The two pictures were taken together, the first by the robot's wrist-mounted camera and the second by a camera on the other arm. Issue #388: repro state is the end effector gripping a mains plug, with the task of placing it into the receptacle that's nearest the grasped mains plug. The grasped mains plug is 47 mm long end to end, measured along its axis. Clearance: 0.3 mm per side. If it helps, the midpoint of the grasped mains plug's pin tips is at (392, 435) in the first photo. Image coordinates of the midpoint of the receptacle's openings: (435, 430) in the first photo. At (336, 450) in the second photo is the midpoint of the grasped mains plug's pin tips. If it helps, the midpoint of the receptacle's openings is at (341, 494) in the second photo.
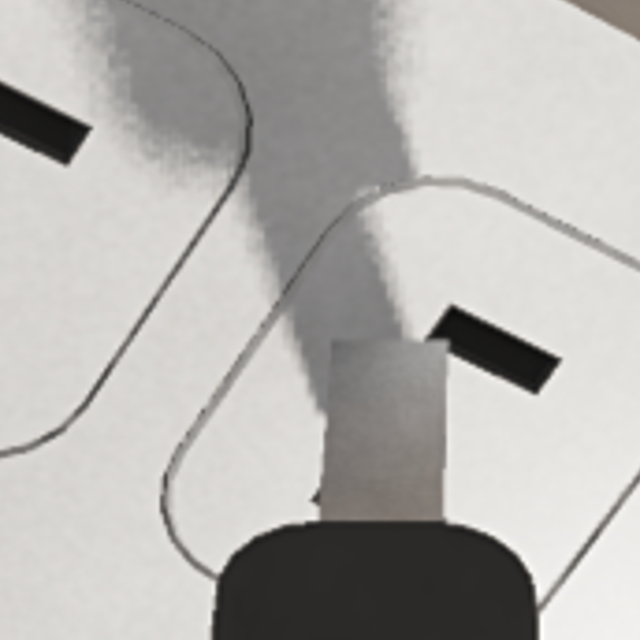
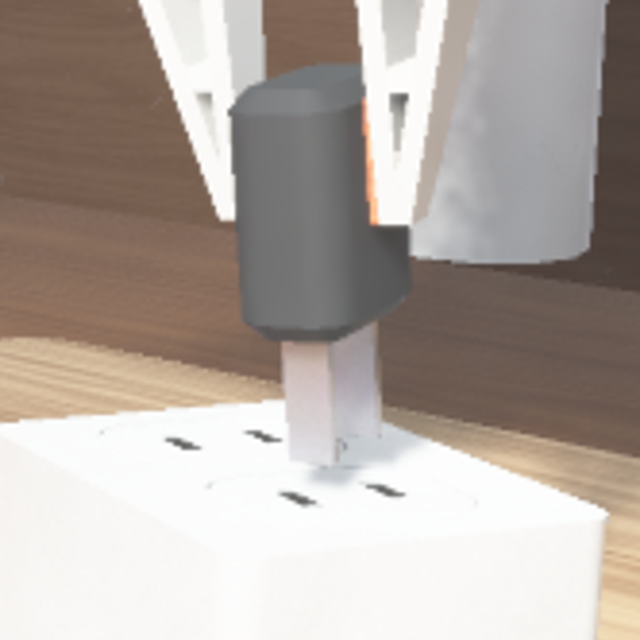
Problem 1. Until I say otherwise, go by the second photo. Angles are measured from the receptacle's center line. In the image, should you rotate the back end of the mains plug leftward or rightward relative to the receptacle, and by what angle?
Rightward, 6°
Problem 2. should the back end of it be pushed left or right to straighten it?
right
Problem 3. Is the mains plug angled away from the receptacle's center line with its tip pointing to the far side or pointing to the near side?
far side
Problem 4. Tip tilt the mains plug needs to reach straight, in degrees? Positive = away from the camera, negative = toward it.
-3°
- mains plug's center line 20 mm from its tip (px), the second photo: (327, 295)
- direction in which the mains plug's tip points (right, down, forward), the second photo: [0.08, 0.97, 0.24]
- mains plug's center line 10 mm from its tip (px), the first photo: (385, 571)
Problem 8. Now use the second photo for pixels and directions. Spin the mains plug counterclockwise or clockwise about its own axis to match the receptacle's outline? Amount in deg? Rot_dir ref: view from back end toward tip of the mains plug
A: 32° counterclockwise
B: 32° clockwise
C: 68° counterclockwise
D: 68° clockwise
B
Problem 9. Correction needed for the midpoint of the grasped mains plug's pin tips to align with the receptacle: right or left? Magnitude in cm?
right, 0.10 cm
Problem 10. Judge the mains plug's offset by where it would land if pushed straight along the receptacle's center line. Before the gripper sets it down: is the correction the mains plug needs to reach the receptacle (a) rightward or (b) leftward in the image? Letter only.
a
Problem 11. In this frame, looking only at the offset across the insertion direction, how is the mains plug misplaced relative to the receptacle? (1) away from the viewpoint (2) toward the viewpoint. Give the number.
1
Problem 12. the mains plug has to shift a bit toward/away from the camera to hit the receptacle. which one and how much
toward, 4.2 mm
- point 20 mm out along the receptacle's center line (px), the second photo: (349, 337)
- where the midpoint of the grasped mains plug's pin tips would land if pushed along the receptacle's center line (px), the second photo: (334, 485)
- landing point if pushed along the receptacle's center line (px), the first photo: (389, 384)
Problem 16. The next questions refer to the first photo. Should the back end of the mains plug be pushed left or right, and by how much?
Right, 4°
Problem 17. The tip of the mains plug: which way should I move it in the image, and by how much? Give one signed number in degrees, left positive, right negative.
4°
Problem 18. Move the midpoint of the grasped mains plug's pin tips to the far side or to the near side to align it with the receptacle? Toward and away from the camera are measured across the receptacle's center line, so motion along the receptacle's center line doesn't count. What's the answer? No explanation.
far side
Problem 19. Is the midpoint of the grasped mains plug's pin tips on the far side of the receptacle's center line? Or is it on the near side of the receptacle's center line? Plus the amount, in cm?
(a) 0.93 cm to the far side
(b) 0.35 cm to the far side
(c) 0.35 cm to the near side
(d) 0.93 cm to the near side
c
